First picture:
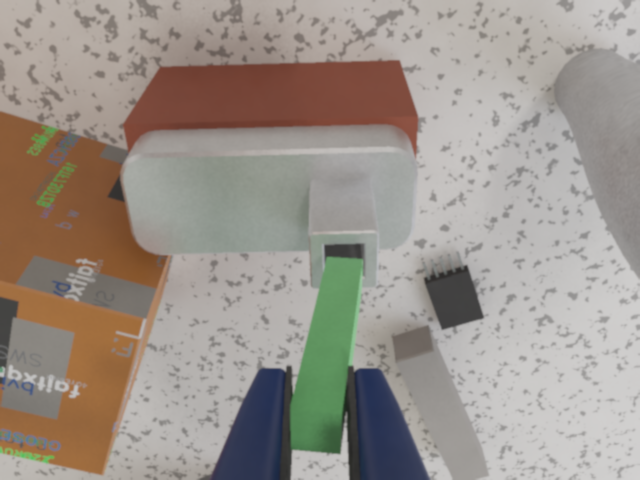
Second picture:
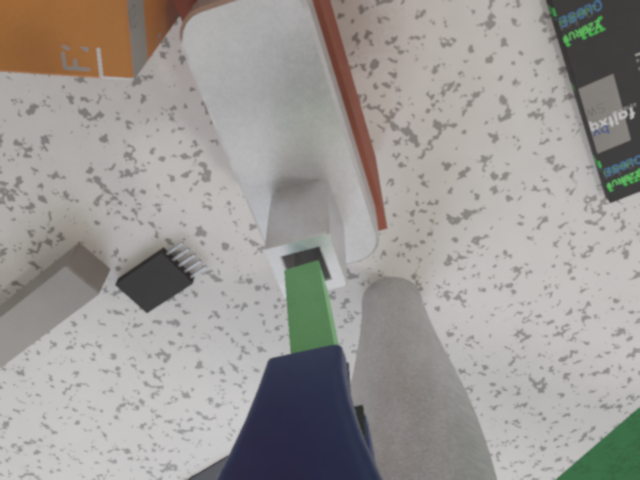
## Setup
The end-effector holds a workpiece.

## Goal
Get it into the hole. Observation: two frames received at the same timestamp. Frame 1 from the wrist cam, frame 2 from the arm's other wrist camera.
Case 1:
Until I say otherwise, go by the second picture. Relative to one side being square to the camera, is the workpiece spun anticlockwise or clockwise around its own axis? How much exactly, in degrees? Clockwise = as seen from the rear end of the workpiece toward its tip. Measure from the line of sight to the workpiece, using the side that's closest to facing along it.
9.3° anticlockwise
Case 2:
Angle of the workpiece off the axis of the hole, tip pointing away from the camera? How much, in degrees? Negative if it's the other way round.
8.7
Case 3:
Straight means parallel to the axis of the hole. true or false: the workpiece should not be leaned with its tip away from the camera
true
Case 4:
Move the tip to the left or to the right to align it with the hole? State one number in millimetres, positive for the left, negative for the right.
0
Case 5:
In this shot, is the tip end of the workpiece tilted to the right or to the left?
It's tilted to the left.
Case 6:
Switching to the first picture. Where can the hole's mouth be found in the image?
[344, 261]
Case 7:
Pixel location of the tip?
[344, 273]
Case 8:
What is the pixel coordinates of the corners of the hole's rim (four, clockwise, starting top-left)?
[323, 245], [364, 244], [363, 277], [324, 278]
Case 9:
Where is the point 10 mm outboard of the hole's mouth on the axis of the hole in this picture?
[345, 287]
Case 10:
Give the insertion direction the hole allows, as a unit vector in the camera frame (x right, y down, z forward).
[0.00, -0.54, 0.84]
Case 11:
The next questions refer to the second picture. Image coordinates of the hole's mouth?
[306, 268]
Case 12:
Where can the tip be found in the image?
[306, 280]
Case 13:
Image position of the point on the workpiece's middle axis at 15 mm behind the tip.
[310, 313]
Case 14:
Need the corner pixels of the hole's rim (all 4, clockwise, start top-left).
[281, 257], [319, 247], [330, 278], [293, 287]
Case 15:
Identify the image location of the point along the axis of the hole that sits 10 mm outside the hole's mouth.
[305, 293]
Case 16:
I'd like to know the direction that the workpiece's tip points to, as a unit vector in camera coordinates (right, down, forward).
[-0.08, -0.40, 0.91]
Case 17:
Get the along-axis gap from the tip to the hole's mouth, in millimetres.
5
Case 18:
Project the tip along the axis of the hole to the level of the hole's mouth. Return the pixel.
[306, 267]
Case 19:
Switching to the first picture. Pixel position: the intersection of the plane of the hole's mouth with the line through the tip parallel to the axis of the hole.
[343, 261]
